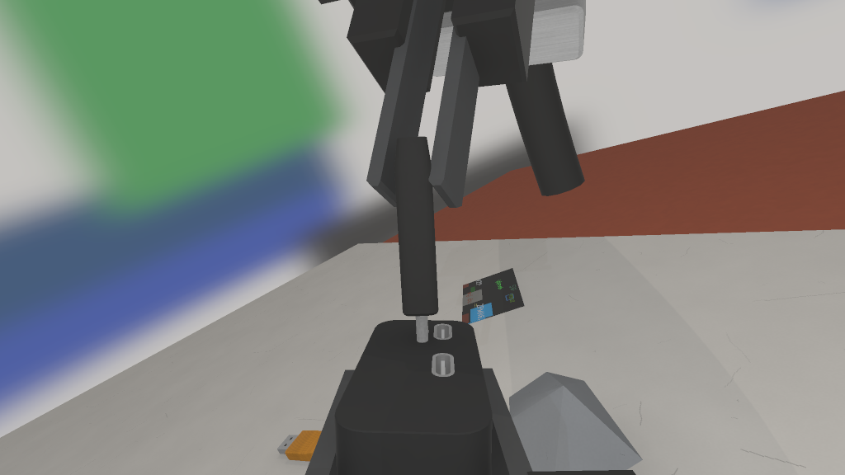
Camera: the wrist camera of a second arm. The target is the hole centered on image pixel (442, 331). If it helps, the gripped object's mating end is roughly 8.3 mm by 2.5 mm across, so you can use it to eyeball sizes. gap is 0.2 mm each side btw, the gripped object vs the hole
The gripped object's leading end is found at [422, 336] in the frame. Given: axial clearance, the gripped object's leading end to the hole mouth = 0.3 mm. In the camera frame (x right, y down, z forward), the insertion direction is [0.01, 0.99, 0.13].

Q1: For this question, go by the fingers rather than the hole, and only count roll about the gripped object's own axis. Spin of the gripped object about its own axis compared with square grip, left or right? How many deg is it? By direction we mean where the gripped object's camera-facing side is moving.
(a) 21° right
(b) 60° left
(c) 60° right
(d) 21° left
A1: a

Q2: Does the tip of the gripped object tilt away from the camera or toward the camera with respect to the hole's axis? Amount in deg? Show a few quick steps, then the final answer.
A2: If it were straight, the gripped object would be seen about 68° from end-on
It's seen about 70° from end-on
Its rear end leans 70 - 68 = 2° away from the camera, so its tip points toward the camera
Final answer: toward, 2°

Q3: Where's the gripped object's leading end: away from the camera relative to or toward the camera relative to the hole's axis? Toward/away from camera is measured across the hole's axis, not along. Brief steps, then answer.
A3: Tip at [422, 336], hole at [442, 331]
Gap along the axis ≈ 0.3 mm
Pushed straight in, it lands at [422, 337]
Its miss has a component of 6.3 px toward the camera
Scale that way ≈ 1.64 px/mm
Offset = 6.3 / 1.64 = 3.8 mm
Final answer: toward

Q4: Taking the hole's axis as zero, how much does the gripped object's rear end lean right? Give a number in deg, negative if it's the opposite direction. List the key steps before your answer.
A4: Tip at [422, 336]
30 mm back along its center line: [416, 203]
If it were straight, that would be at [421, 203]
The difference has a component of 6.1 px left
At about 4.62 px/mm, that's 6.1 / 4.62 = 1.3 mm
Its rear end leans asin(1.3 / 30) = 2° that way, so its tip points right
Final answer: -2
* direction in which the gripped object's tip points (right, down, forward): [0.05, 0.99, 0.11]
